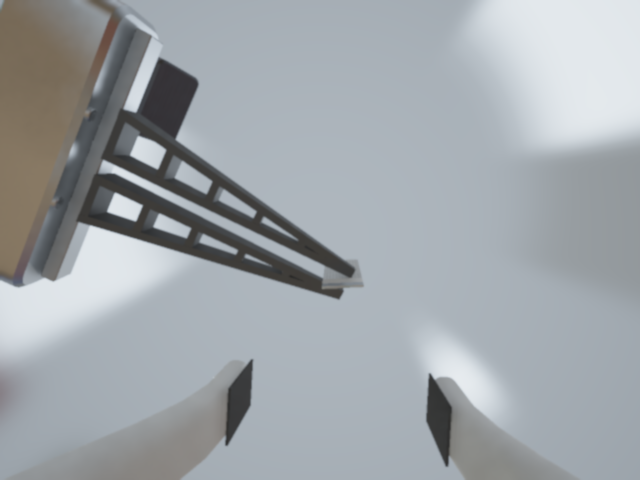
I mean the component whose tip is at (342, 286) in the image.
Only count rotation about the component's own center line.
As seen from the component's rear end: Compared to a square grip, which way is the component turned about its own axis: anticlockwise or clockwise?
Clockwise

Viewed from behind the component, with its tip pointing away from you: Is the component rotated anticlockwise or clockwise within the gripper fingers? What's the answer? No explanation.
Clockwise

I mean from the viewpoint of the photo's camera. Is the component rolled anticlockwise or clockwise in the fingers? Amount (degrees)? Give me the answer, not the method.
30° anticlockwise

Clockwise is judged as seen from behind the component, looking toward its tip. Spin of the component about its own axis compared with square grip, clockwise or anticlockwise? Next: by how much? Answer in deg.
30° clockwise
